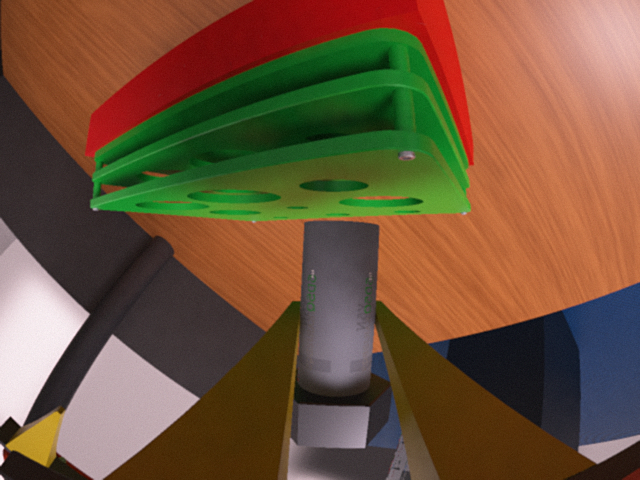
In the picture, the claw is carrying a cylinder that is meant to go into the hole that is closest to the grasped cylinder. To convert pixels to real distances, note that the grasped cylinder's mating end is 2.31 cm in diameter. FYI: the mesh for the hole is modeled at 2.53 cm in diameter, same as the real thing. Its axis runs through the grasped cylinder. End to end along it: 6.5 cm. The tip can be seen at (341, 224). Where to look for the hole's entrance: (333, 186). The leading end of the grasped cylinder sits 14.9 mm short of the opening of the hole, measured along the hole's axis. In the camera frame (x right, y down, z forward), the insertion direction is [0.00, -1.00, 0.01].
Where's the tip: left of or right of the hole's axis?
Right

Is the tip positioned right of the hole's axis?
Yes

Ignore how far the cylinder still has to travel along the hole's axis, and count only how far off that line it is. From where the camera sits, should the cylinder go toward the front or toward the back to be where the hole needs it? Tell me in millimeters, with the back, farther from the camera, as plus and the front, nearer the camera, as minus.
+16.6 mm

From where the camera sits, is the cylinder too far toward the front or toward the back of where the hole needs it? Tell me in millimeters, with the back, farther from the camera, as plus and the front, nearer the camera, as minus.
-16.6 mm

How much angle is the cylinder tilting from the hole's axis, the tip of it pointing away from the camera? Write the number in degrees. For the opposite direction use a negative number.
2
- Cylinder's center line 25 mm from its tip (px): (337, 306)
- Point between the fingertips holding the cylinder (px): (336, 305)
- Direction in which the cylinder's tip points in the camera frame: [0.05, -1.00, 0.05]
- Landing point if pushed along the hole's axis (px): (341, 176)
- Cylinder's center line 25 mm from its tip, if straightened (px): (341, 305)
